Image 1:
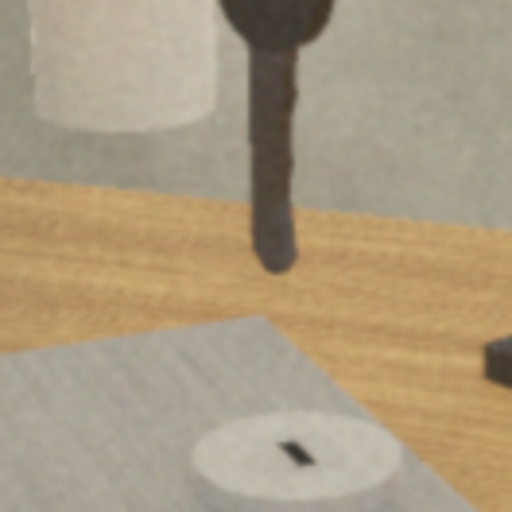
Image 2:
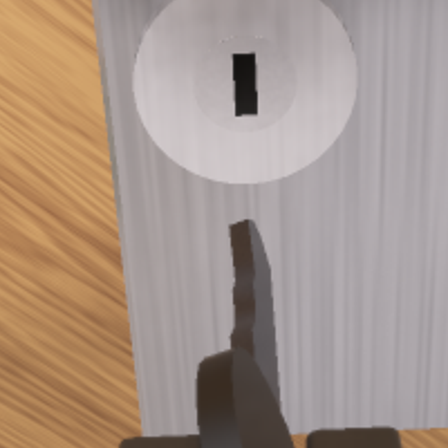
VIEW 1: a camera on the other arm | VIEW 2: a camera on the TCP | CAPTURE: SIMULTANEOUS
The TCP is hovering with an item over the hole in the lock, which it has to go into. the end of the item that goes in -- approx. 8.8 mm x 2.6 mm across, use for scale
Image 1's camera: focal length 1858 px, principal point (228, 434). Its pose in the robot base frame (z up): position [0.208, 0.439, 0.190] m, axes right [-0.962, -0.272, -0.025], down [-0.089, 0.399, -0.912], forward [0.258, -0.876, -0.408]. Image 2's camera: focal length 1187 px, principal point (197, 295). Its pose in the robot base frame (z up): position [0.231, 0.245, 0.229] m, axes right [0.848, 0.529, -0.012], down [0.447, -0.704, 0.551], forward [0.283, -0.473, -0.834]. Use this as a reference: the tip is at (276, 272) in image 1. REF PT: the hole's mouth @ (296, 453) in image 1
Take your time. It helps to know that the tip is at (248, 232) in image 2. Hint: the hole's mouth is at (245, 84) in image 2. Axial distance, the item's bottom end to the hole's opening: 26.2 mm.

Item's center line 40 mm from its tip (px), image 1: (272, 4)
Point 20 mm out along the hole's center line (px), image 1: (295, 330)
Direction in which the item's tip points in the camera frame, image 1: [0.02, 0.91, 0.41]
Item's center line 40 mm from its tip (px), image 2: (257, 435)
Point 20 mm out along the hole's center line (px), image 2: (248, 147)
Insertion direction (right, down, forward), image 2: [0.01, -0.55, 0.83]
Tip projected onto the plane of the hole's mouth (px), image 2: (243, 141)
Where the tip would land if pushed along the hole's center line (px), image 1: (279, 431)
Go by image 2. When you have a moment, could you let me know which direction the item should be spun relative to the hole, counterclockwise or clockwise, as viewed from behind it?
Clockwise
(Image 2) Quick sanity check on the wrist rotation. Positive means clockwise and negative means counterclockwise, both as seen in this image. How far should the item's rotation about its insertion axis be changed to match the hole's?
19°
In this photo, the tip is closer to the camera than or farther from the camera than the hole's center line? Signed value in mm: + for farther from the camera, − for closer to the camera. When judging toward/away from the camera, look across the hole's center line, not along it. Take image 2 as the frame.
8.9
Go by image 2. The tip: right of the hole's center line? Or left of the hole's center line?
Left
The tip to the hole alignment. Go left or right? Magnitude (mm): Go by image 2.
Right, 0.6 mm
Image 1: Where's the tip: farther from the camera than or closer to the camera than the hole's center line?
Farther
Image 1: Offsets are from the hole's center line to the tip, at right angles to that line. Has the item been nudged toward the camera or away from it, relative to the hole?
Away from it
